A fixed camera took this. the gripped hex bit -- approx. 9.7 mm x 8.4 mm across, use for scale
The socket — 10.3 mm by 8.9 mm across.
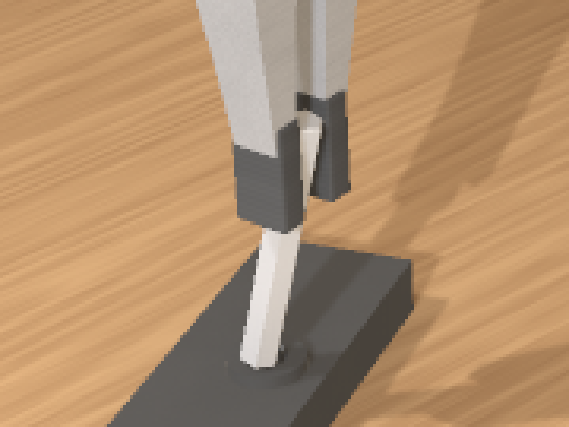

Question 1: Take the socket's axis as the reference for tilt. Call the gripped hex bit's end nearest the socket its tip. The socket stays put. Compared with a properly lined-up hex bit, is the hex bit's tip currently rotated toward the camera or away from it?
The tip is rotated 6° away from the camera.

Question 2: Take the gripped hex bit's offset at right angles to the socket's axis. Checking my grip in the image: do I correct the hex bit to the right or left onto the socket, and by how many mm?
Right, 1.8 mm

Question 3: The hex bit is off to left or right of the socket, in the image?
Left

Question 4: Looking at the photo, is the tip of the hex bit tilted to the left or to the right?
To the left.

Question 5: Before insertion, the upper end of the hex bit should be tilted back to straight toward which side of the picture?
Left

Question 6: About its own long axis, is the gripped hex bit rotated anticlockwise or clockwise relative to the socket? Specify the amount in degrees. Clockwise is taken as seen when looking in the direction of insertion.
Unclear from this view: somewhere between 21 degrees clockwise and 13 degrees anticlockwise. A closer look or another angle would help.
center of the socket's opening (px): (265, 355)
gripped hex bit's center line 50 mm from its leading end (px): (291, 186)
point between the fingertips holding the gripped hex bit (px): (294, 204)
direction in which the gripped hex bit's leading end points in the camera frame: [-0.21, 0.81, 0.55]
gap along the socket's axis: 1.1 mm
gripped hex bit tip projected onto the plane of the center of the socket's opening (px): (258, 361)
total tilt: 13 degrees
